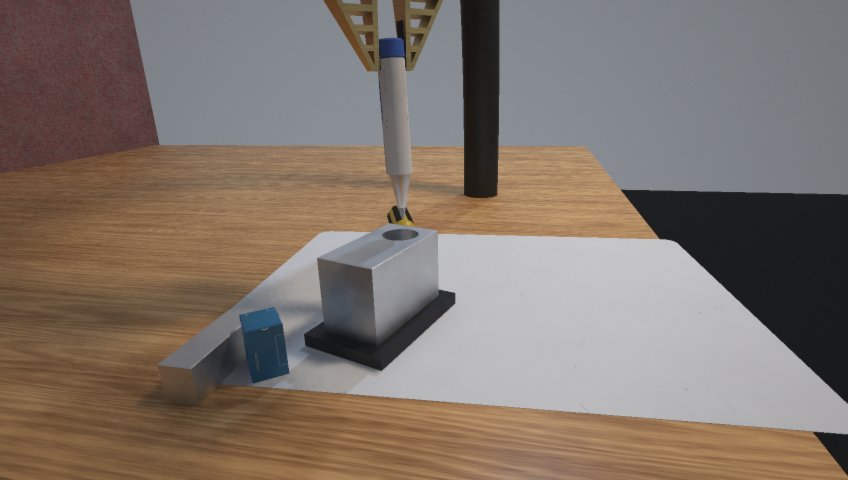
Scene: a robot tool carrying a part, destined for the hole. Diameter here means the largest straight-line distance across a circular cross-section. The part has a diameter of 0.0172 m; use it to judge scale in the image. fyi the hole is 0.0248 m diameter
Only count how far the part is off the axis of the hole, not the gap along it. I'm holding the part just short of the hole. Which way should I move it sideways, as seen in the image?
Left.
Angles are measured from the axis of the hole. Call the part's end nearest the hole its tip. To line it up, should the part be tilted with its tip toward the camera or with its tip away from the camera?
Tilt it 4° with its tip away from the camera.
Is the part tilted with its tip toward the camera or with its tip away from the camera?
It's tilted 4° with its tip toward the camera.
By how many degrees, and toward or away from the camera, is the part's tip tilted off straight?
4 degrees, toward the camera.
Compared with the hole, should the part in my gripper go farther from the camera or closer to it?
It should go closer to the camera.
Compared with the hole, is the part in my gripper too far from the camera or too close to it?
It's too far from the camera.
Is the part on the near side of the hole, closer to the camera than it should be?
No
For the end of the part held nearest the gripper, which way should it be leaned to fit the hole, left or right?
right
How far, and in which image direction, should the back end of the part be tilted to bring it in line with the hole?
2° to the right
